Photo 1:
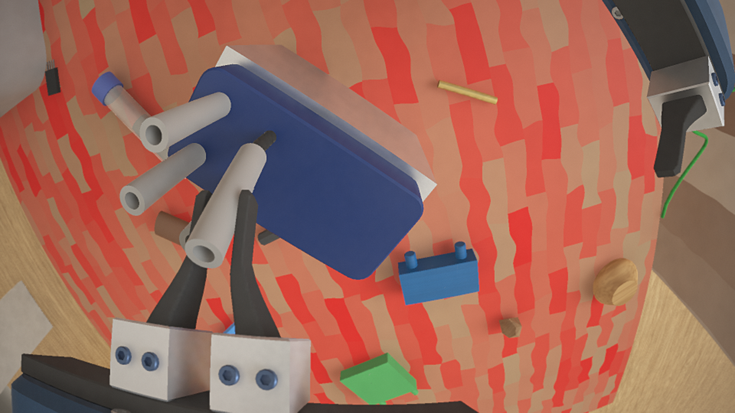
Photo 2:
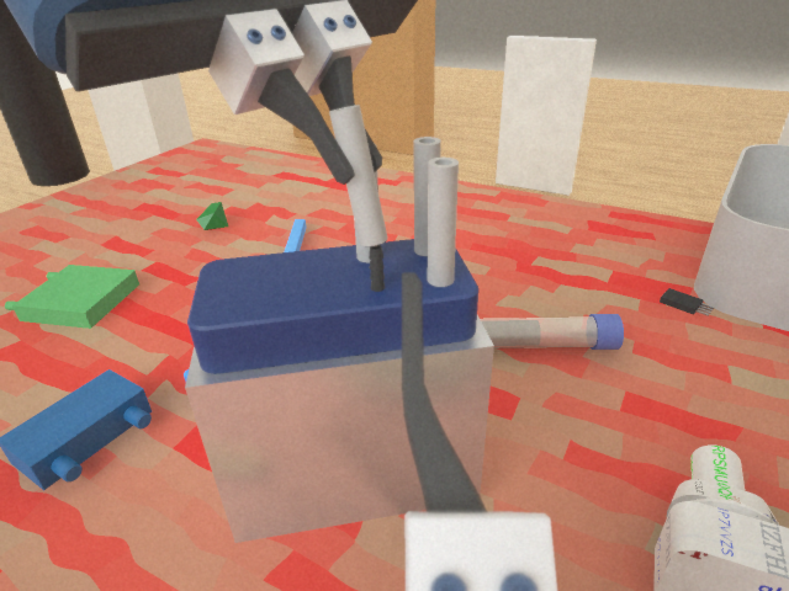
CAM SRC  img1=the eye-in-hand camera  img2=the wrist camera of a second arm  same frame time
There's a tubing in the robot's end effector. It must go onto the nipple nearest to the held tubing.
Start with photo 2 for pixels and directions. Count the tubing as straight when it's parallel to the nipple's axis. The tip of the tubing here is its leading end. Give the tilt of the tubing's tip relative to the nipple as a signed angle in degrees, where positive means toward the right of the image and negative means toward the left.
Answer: +9°
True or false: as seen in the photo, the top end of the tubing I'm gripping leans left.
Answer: True
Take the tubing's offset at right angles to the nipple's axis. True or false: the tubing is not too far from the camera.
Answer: False
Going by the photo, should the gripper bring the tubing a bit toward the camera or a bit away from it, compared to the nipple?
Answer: A bit toward the camera, 1.9 mm.
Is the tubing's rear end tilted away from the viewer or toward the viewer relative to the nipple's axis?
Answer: away
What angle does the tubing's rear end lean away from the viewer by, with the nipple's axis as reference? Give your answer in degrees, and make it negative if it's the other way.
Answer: 9
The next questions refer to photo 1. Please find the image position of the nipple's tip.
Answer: (255,149)
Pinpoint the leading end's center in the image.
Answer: (252,155)
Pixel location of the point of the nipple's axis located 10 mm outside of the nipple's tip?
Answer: (245,159)
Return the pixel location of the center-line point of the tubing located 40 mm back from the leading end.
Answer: (208,243)
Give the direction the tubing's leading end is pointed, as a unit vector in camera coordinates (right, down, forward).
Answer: [0.00, -0.61, 0.79]
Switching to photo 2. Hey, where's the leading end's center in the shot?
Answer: (374,241)
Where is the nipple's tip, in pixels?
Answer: (375,247)
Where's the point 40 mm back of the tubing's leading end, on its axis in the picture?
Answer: (347,120)
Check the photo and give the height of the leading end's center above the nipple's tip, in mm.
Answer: 1.1 mm
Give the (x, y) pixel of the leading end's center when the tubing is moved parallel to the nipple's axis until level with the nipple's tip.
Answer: (374,244)
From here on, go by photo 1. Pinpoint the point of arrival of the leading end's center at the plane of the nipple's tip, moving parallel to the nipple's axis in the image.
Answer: (253,154)
